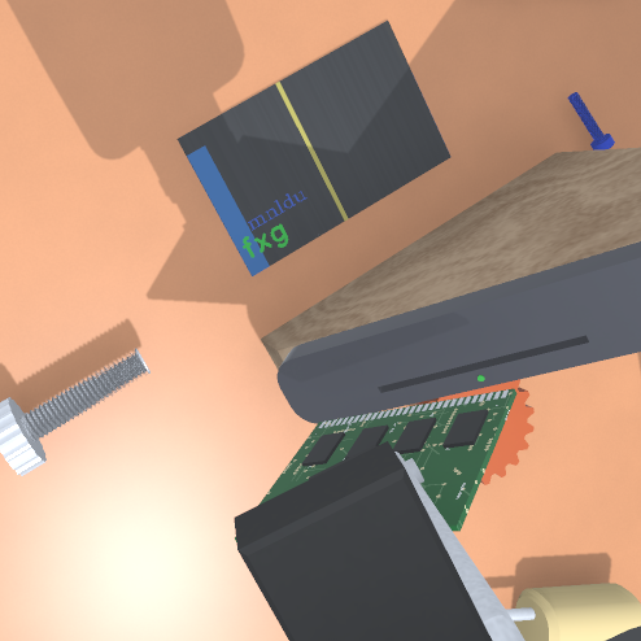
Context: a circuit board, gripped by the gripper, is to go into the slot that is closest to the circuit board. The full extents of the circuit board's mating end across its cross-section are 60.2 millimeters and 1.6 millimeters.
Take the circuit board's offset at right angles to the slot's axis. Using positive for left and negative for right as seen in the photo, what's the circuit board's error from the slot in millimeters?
+13.1 mm
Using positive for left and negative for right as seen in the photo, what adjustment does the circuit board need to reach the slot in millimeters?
-13.1 mm
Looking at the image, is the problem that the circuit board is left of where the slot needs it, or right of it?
It's left of it.
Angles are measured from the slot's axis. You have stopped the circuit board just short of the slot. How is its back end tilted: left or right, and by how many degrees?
Left, 6.1°
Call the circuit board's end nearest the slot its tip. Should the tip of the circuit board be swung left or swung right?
It should be swung left.
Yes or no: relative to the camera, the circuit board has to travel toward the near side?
Yes
